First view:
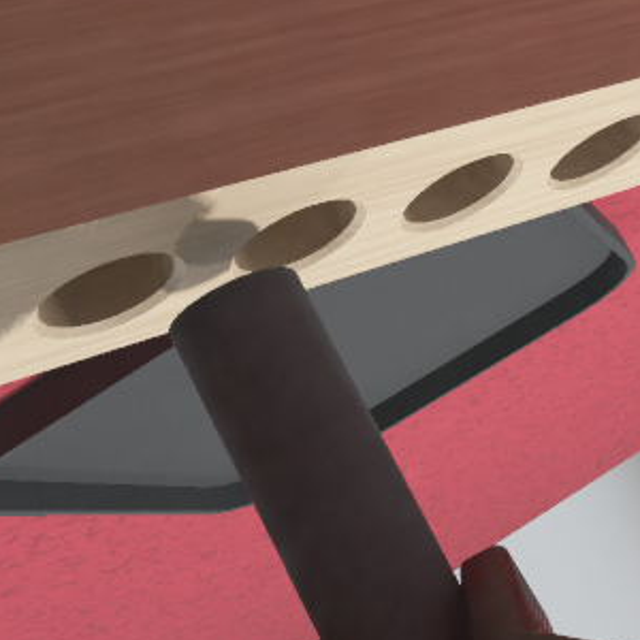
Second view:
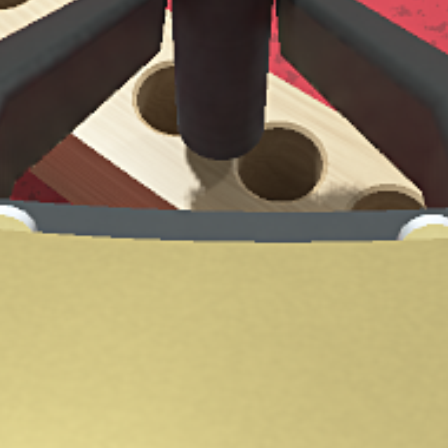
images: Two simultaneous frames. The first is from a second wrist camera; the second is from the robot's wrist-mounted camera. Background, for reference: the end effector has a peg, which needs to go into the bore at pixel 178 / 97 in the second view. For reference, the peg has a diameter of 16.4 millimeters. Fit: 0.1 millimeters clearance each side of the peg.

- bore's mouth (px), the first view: (299, 241)
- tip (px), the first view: (233, 304)
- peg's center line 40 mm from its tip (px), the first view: (391, 612)
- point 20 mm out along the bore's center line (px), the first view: (370, 380)
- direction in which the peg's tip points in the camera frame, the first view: [-0.47, -0.86, 0.21]
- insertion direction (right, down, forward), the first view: [-0.46, -0.85, 0.25]
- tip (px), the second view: (220, 123)
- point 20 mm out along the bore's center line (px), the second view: (175, 42)
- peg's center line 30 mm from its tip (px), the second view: (221, 29)
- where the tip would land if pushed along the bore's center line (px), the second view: (220, 139)
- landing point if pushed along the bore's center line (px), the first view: (211, 257)
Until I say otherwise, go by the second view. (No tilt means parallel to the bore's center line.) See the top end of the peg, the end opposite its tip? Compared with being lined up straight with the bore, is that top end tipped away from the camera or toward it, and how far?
Away from the camera, 2 degrees.
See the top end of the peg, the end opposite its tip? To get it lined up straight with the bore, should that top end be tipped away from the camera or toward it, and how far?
Toward the camera, 2 degrees.
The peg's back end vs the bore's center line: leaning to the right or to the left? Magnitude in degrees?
0°
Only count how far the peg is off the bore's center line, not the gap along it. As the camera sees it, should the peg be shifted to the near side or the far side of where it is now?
the far side
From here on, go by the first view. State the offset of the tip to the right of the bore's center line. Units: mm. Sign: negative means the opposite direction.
-10.3
